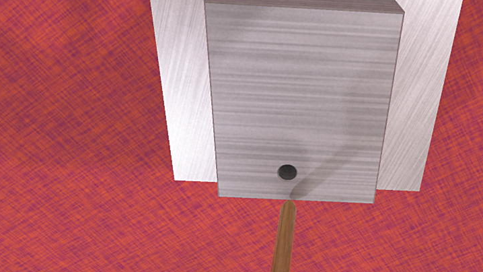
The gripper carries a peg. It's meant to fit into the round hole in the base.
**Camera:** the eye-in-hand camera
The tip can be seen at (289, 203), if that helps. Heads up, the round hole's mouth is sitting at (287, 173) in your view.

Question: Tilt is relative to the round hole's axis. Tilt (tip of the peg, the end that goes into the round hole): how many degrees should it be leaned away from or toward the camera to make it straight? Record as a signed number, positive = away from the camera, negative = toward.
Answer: 2.4°
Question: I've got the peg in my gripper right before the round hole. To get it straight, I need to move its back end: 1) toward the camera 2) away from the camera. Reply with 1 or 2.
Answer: 1
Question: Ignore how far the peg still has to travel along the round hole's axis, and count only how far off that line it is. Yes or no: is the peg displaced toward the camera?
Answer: No
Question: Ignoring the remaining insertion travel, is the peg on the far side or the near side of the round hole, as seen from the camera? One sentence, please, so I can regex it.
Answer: It is on the far side.
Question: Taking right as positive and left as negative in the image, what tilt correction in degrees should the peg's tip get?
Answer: -2.0°
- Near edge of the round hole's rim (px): (288, 165)
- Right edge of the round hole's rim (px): (297, 173)
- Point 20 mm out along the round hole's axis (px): (283, 214)
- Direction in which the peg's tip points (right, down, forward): [0.04, -0.54, 0.84]
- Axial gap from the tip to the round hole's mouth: 1.9 mm
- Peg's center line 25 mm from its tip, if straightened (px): (284, 260)
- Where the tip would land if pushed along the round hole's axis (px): (289, 199)
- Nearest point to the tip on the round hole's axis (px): (287, 176)
